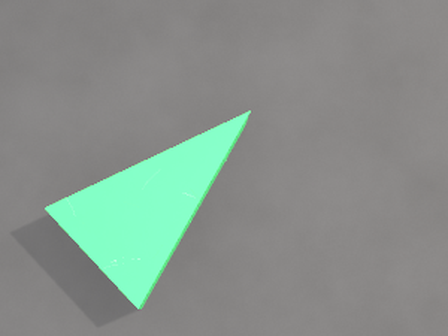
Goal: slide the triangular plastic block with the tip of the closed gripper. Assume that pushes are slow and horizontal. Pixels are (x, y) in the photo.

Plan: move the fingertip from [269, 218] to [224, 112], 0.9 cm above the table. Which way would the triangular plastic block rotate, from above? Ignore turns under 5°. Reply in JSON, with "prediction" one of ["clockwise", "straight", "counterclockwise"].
{"prediction": "counterclockwise"}
